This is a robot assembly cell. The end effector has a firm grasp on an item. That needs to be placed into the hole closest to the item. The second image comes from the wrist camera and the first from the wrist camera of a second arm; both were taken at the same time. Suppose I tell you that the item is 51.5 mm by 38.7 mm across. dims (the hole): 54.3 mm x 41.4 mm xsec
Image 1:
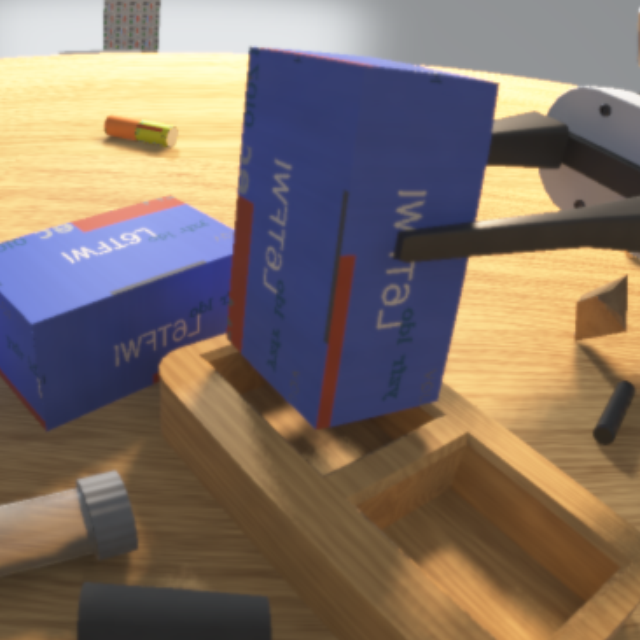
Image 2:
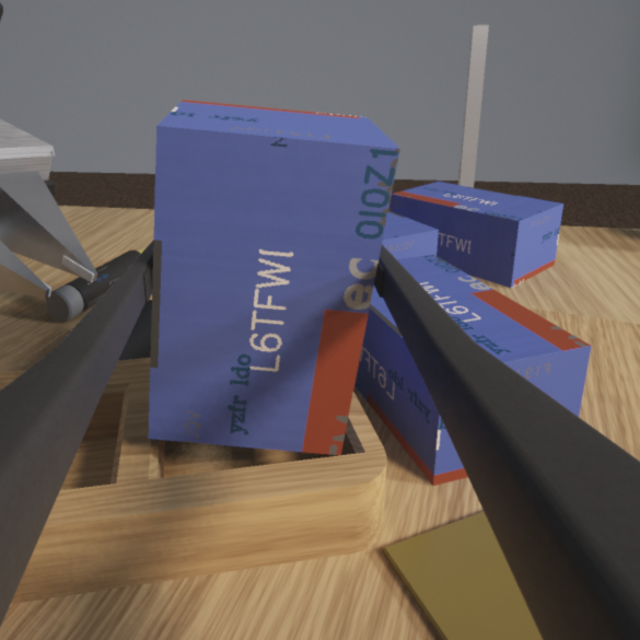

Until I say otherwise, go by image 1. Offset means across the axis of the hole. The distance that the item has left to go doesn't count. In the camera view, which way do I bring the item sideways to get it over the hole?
To the left
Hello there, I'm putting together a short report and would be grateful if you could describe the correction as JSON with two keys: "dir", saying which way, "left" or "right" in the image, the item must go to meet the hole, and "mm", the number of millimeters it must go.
{"dir": "left", "mm": 1}
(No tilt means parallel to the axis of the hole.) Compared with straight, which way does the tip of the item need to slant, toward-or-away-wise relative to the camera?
Away from the camera
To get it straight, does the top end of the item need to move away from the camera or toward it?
Toward
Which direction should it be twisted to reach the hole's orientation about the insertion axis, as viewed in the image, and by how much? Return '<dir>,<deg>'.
counterclockwise,9
